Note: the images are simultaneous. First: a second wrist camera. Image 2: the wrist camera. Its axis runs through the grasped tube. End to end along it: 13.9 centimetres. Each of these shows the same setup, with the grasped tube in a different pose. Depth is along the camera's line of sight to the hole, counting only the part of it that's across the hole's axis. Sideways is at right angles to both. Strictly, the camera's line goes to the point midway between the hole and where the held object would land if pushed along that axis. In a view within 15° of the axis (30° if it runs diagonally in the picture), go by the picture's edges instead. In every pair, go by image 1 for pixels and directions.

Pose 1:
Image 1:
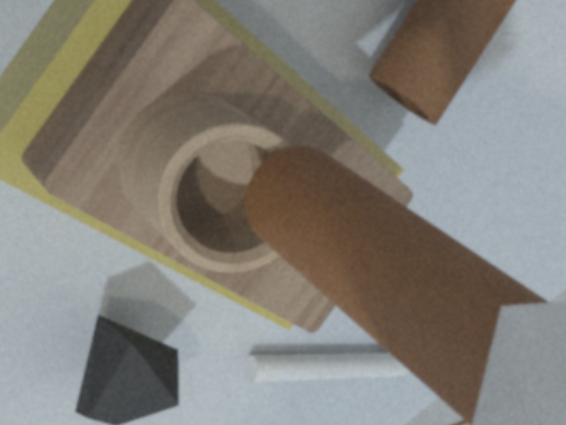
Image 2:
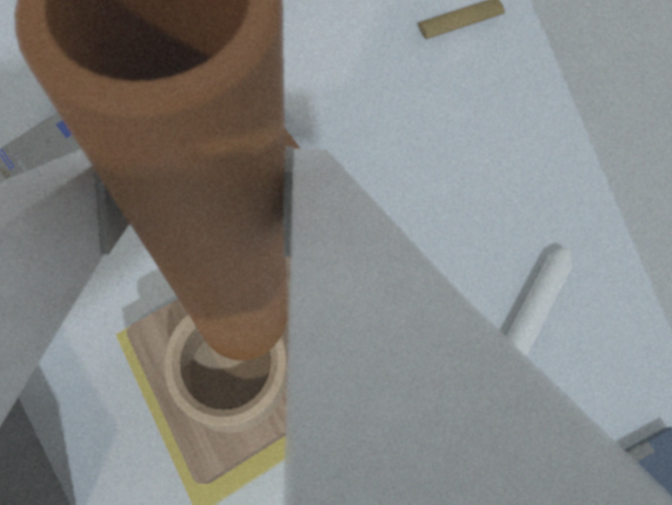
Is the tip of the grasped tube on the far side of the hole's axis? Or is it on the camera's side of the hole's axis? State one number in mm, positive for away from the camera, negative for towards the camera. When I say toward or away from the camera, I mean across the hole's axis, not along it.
+9.9
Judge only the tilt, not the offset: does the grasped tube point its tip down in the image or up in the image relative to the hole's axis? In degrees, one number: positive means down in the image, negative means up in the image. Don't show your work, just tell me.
-1
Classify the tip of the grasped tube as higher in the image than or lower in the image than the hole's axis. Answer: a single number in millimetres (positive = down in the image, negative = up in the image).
-8.5
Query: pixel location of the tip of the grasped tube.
[298, 200]
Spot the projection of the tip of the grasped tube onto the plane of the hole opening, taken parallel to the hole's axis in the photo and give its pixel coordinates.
[294, 197]

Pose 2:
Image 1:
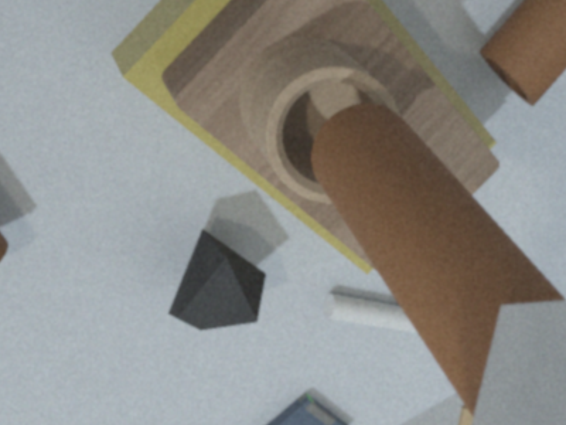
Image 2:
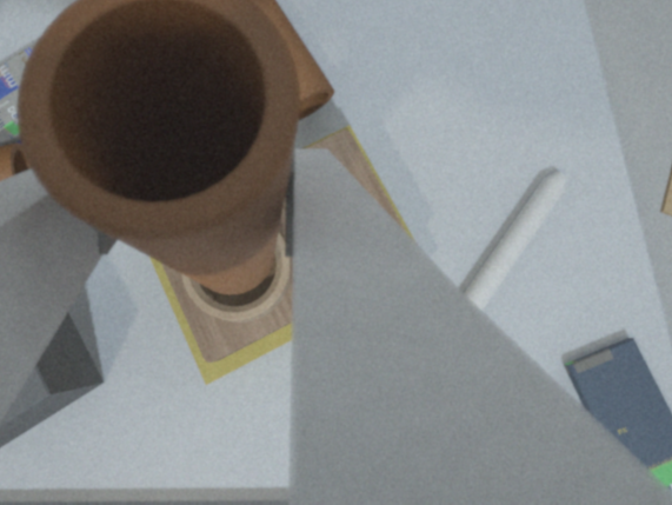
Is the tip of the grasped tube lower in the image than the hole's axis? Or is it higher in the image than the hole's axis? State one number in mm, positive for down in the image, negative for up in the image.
-0.2
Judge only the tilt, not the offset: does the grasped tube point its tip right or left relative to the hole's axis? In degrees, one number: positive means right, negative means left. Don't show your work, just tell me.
+2
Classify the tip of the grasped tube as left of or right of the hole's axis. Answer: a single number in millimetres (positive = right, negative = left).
+2.3
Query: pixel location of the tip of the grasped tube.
[364, 155]
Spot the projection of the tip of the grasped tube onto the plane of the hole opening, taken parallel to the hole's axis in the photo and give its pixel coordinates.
[346, 136]

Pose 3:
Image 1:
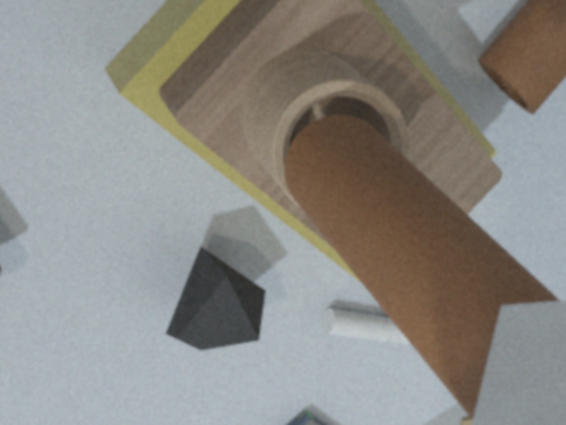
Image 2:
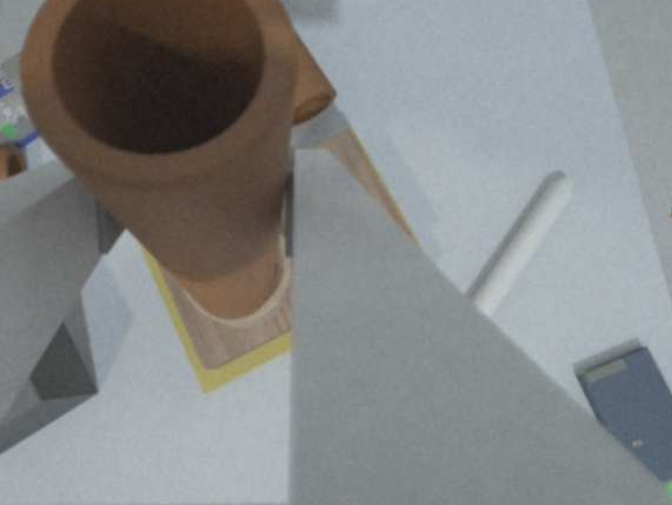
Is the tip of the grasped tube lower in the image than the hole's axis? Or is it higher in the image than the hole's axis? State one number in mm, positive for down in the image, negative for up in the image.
+0.4
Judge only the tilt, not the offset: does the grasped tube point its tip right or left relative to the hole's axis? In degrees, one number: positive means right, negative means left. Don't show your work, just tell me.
-1
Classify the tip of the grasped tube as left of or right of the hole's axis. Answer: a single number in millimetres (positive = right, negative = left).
-4.0
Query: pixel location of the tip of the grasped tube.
[337, 167]
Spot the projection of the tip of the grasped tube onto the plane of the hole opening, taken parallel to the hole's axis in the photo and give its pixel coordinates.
[329, 159]

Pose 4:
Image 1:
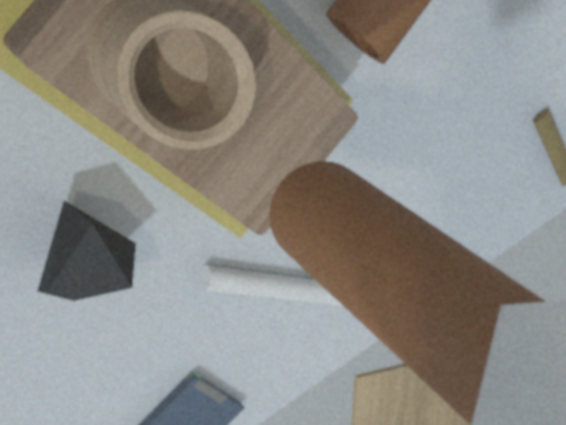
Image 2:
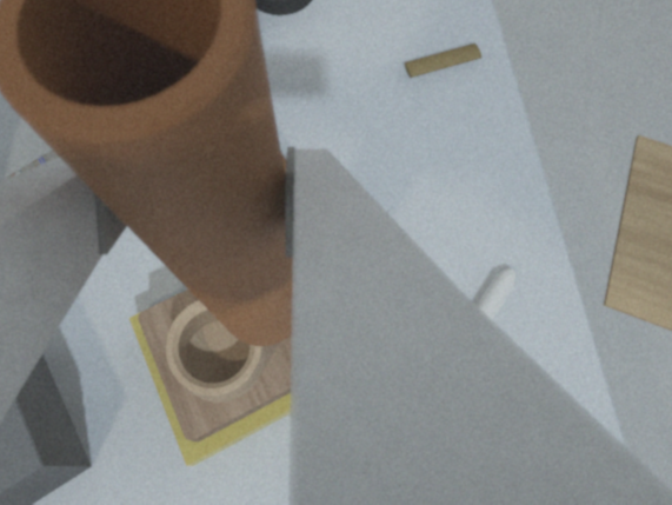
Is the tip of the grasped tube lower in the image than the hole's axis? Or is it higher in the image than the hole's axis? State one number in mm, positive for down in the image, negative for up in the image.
+18.9
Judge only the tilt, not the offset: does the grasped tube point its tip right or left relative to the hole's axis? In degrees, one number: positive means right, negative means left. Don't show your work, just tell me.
+3
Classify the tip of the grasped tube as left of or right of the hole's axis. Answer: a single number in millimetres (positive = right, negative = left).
+6.3
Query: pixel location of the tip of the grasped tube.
[321, 213]
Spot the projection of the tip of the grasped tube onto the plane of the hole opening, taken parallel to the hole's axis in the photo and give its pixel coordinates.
[234, 147]
